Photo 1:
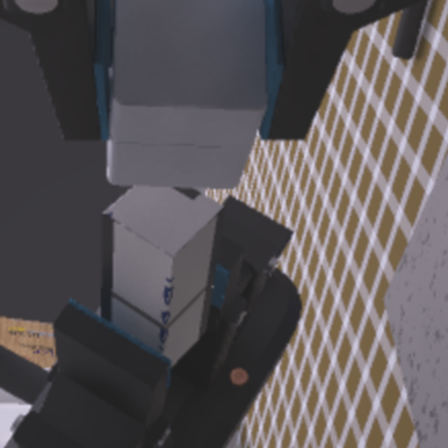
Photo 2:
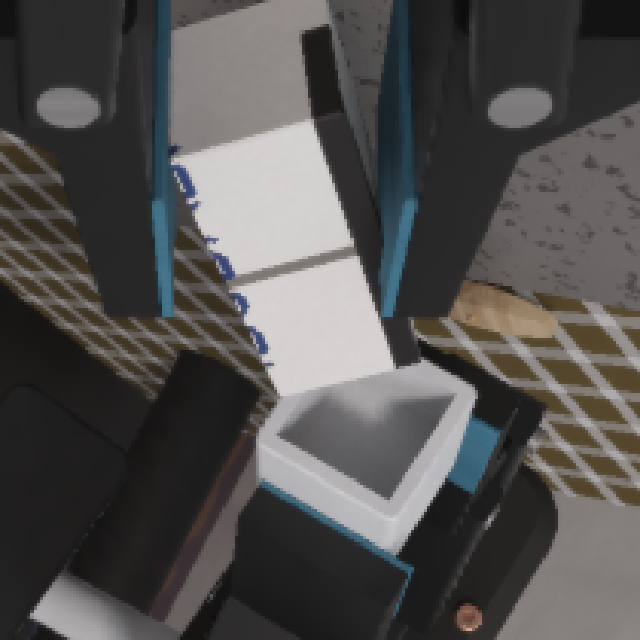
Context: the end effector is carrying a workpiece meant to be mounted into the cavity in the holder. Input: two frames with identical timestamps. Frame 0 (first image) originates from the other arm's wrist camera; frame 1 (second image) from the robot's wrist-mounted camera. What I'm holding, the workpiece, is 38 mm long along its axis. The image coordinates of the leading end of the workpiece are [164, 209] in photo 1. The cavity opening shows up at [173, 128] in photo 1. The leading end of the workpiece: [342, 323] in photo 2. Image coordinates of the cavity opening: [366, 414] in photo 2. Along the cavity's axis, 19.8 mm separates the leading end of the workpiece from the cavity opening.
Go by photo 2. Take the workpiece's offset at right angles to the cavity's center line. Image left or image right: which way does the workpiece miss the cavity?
Image left

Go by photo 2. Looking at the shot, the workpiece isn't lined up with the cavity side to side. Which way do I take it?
Right

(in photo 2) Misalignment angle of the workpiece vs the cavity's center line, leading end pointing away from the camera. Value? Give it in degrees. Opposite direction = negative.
-9

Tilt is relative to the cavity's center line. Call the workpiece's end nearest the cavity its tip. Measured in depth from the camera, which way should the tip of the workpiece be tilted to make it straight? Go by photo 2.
Away from the camera

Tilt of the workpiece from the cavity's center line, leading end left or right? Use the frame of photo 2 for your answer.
right

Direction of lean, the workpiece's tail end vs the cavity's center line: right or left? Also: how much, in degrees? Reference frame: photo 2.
left, 16 degrees

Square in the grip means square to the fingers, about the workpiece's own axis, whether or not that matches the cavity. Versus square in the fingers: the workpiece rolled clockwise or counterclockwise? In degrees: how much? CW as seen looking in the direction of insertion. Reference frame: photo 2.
counterclockwise, 5 degrees

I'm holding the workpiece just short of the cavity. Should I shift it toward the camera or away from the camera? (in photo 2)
I should shift it toward the camera.

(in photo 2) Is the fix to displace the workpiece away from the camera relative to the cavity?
No
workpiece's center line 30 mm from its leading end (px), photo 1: [155, 313]
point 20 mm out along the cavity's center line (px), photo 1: [162, 185]
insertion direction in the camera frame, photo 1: [0.08, -0.27, -0.96]
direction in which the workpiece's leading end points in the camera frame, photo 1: [0.05, -0.56, -0.83]
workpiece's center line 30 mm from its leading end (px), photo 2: [270, 132]
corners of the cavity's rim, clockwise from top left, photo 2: [344, 331], [457, 394], [389, 501], [276, 435]
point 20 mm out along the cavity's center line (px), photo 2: [377, 345]
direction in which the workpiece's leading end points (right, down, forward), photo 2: [0.29, 0.38, 0.88]
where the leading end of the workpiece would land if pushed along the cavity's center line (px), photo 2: [335, 394]
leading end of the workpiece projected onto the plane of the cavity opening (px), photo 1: [175, 155]
